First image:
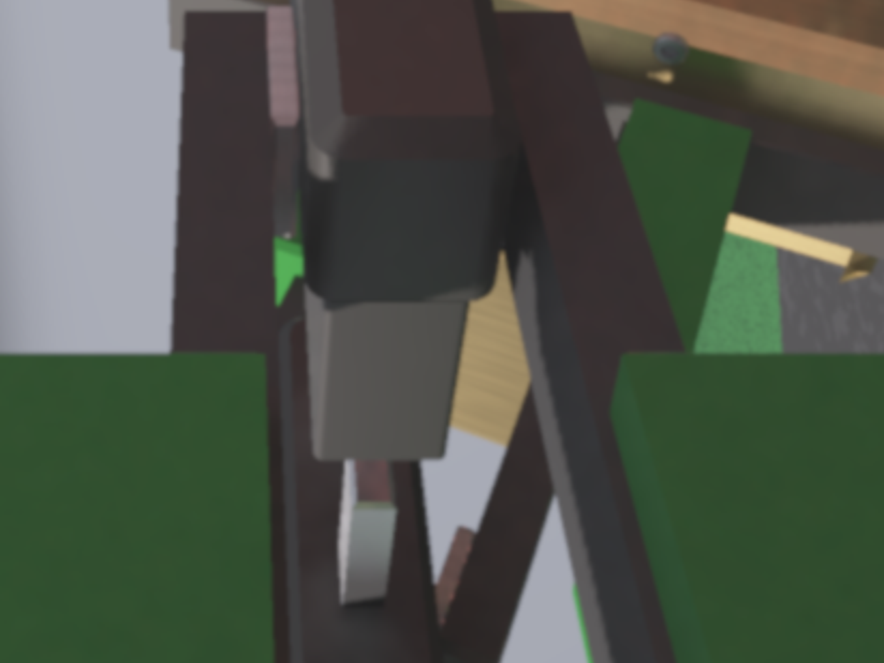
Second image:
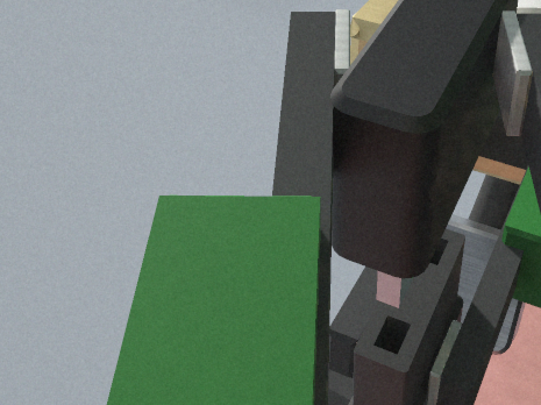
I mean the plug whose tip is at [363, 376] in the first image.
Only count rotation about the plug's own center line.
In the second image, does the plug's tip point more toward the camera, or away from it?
Away
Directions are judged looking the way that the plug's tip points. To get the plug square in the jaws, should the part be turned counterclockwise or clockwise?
Counterclockwise
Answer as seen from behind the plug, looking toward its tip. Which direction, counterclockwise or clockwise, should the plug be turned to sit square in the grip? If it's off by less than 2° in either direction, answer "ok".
Counterclockwise
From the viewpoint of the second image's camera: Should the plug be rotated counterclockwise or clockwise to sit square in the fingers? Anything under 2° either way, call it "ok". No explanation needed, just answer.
Counterclockwise
